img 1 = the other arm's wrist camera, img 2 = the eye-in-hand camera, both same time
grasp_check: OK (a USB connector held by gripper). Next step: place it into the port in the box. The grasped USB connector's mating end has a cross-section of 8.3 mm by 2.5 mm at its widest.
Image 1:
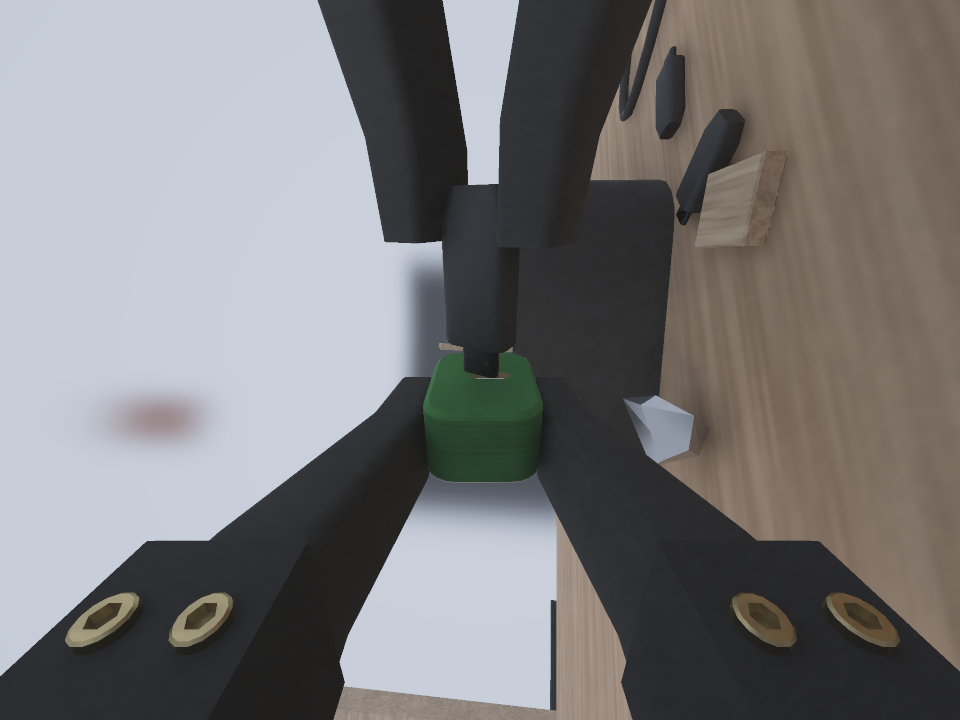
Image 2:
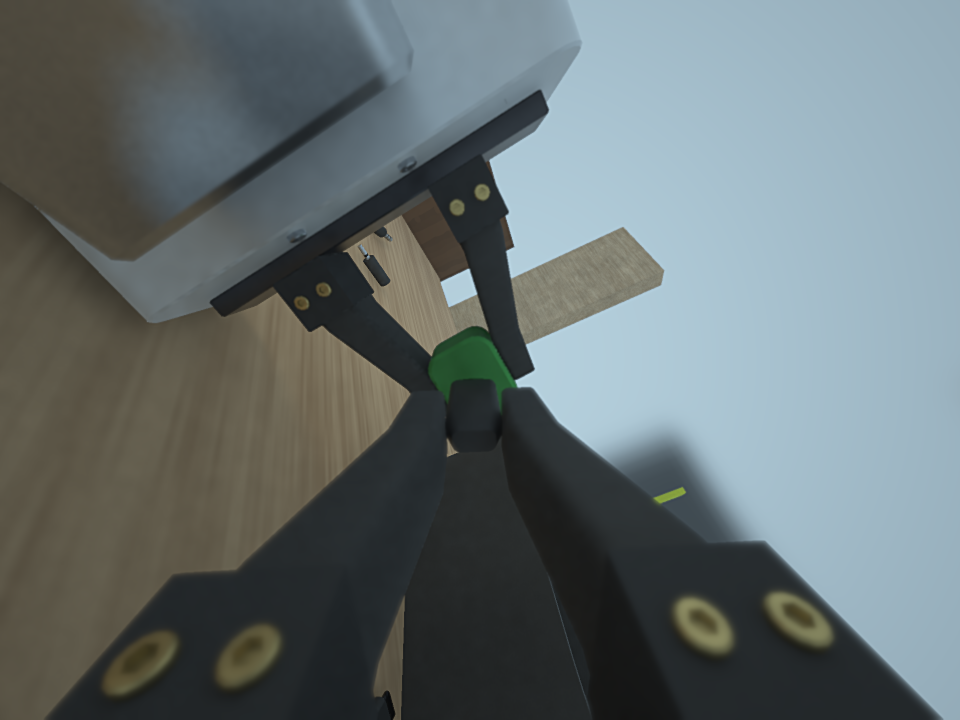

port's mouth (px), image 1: [490, 375]
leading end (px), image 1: [480, 373]
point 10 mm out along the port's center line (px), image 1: [490, 334]
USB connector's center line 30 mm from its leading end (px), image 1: [480, 223]
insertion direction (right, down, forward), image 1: [0.00, 0.92, 0.39]
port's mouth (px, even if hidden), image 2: [472, 390]
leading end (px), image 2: [473, 381]
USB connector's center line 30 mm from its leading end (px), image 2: [473, 428]
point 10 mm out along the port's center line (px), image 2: [472, 403]
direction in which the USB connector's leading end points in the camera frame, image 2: [-0.04, -0.32, 0.95]
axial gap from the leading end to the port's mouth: 2 mm
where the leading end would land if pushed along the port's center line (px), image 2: [472, 379]
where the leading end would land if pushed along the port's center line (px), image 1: [480, 382]
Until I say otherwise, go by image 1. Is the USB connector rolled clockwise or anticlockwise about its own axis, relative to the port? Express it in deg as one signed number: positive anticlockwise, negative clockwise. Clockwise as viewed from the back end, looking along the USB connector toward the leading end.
-27.9
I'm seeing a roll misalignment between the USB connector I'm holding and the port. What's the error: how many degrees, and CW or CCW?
27.9° CW
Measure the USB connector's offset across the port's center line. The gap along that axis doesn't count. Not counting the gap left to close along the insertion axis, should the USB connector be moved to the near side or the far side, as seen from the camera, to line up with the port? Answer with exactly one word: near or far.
far
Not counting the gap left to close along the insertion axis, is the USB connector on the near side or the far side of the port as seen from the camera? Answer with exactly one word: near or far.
near
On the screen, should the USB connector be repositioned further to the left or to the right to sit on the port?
It should be repositioned further to the right.
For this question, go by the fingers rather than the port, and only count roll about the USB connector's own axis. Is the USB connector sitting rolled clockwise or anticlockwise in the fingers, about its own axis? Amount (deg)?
0.0°
